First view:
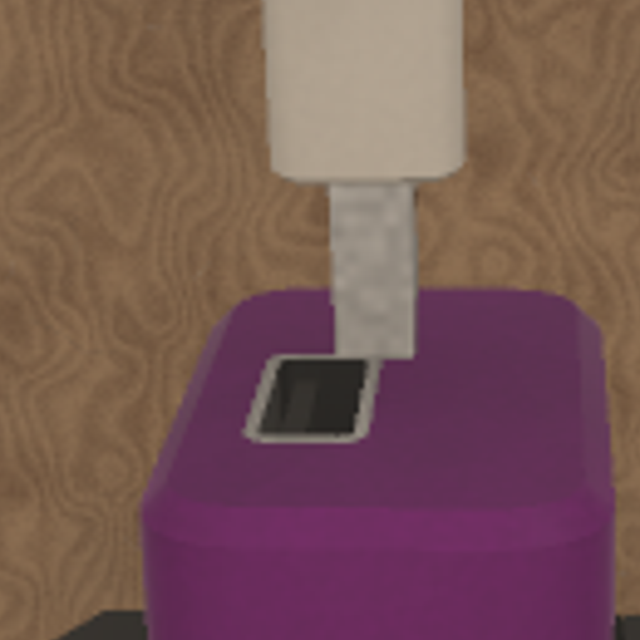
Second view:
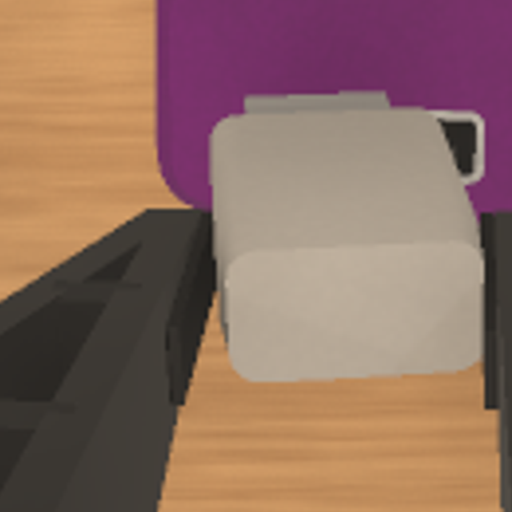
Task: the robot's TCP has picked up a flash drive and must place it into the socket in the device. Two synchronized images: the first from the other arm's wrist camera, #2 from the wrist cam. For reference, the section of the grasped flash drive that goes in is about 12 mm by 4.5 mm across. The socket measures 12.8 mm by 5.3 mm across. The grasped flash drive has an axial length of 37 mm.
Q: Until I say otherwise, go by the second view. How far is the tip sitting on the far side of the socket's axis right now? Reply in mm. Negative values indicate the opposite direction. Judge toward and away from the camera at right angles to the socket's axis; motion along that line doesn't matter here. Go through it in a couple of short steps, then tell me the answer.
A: The second view: tip at x=316, y=118, socket at x=402, y=145
The first view: tip at x=378, y=312, socket at x=315, y=396
Let g be the gap along the axis, d the offset away from the second view's camera, and s the offset to the right in the second view
s ≈ -7.7 mm
In the second view it looks -1.4 mm out along the axis: 0.36 g + 0.93 d + 0.06 s = -1.4
In the first view it looks 4.8 mm out along the axis: 0.94 g + 0.09 d - 0.33 s = 4.8
Solving: g = 2.6 mm, d = -2.0 mm
So: -2.0
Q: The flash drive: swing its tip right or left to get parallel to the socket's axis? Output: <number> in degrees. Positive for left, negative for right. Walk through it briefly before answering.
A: Tip at x=316, y=118
30 mm back along its center line: x=346, y=266
If it were straight, that would be at x=280, y=264
The difference has a component of 66.1 px right
At about 14.28 px/mm, that's 66.1 / 14.28 = 4.6 mm
Its back end leans asin(4.6 / 30) = 9° that way, so its tip points left
So: -9
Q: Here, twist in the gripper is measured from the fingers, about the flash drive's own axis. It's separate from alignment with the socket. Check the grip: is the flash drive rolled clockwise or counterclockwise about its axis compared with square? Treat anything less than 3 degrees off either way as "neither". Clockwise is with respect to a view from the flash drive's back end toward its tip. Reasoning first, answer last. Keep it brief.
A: Across its tip, its midline runs from x=245, y=120 to x=386, y=115
Square in the fingers, that would run from x=245, y=121 to x=386, y=115
So it's rolled about 0°
So: neither
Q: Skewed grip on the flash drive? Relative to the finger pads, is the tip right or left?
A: Left
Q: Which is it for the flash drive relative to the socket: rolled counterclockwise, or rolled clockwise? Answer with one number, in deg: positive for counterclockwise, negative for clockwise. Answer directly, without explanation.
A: 2
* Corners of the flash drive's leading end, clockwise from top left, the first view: x=344, y=268, x=418, y=267, x=415, y=360, x=335, y=361
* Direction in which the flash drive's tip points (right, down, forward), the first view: [0.00, 0.92, 0.39]
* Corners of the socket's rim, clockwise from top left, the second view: x=328, y=114, x=476, y=120, x=474, y=176, x=328, y=170
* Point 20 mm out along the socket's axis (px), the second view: x=391, y=238
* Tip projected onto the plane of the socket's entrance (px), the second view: x=318, y=107
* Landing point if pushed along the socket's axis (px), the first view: x=379, y=354
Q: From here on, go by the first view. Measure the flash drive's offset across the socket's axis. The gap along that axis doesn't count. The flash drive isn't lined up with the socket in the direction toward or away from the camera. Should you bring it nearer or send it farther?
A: Nearer
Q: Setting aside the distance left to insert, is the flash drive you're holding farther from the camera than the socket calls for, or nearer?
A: Farther
